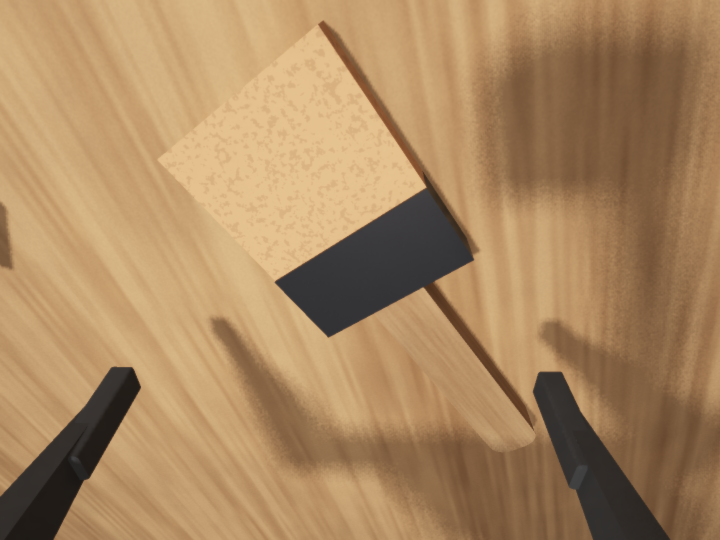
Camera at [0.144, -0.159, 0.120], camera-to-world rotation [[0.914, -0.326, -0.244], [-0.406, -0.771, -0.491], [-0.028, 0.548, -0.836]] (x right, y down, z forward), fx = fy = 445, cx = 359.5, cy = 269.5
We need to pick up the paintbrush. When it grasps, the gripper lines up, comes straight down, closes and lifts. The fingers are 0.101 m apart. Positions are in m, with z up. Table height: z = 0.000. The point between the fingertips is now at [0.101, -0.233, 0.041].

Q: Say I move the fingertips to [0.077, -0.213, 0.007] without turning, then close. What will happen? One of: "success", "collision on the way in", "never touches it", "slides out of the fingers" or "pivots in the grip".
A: collision on the way in

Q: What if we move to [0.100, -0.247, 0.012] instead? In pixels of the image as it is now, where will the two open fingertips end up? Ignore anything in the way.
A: [200, 342] and [512, 345]

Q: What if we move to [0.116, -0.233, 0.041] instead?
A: [183, 361] and [593, 366]
